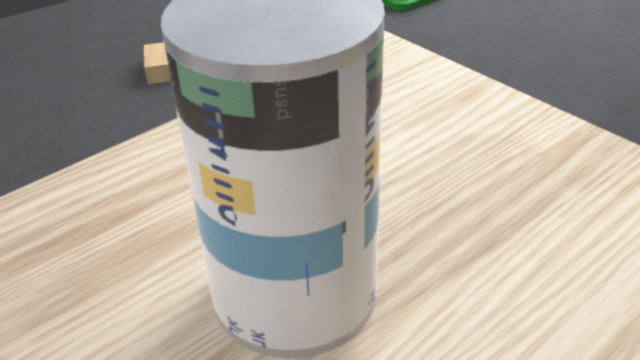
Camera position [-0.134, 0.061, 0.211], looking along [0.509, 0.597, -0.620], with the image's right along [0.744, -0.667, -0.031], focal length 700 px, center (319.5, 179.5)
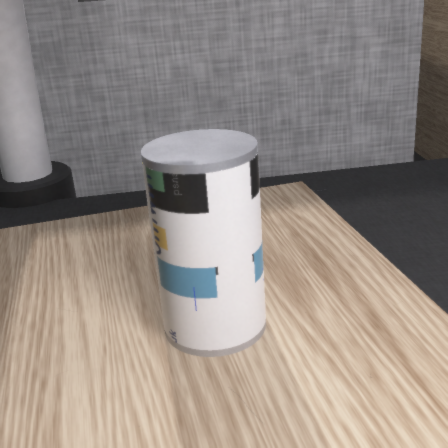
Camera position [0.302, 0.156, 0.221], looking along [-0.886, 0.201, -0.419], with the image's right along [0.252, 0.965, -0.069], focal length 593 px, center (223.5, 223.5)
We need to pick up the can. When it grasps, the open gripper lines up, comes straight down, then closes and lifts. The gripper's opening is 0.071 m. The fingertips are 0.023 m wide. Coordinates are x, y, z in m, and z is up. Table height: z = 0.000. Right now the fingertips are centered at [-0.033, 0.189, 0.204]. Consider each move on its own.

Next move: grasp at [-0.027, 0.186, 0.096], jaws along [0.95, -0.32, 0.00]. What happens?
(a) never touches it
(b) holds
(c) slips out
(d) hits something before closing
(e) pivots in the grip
c

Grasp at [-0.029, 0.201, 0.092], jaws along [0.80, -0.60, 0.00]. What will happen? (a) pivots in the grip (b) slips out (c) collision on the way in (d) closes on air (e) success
e

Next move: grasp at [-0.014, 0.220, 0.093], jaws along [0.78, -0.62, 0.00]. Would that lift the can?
Yes

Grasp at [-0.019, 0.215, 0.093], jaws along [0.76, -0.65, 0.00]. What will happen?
It's held firmly, and lifts cleanly.
